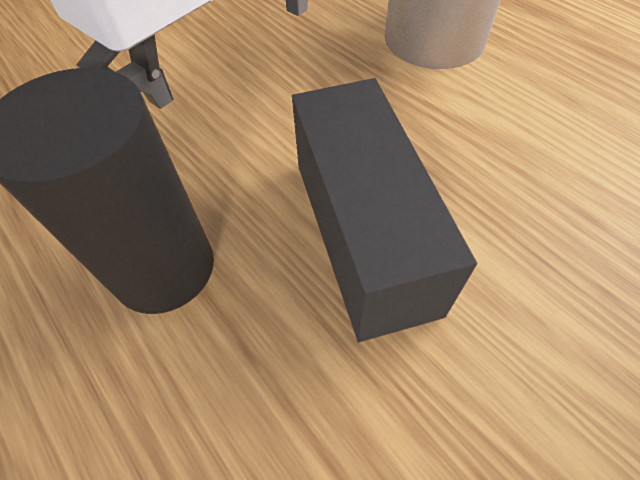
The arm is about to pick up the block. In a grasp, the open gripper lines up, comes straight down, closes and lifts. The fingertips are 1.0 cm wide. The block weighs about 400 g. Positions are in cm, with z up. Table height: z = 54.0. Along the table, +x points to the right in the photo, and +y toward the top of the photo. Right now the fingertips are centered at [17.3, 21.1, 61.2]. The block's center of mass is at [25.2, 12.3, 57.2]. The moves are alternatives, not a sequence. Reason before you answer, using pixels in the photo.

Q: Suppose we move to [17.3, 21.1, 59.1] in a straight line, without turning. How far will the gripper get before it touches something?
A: Path of the gripper's tip: [235, 51] to [241, 80]
Height above the table: 7.2 cm to 5.1 cm
Nothing is in the way.
Answer: All the way

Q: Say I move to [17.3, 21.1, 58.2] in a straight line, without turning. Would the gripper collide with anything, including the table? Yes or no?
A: Path of the gripper's tip: [235, 51] to [243, 92]
Height above the table: 7.2 cm to 4.2 cm
Nothing is in the way.
Answer: No
